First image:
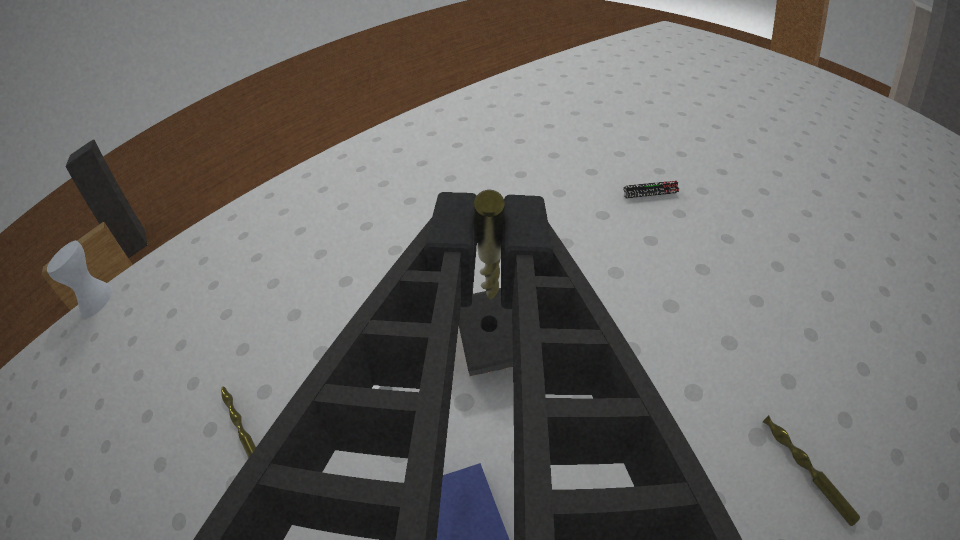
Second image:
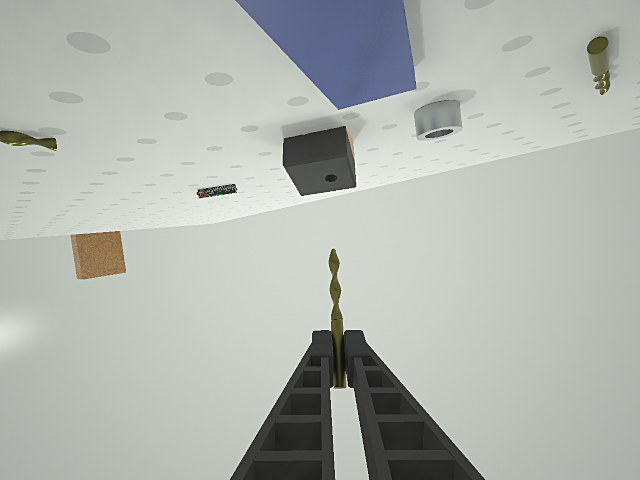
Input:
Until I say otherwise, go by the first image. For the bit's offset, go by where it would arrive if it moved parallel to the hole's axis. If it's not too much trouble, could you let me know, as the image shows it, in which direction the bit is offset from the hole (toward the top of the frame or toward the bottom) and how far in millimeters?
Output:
Toward the top of the frame, 0.8 mm

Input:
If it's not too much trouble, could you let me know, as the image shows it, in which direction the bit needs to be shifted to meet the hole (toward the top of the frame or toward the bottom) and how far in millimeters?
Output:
Toward the bottom of the frame, 0.8 mm

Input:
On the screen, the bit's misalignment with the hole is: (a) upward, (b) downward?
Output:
(a) upward

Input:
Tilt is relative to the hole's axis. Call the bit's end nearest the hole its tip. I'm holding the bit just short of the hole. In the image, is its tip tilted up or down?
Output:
Up
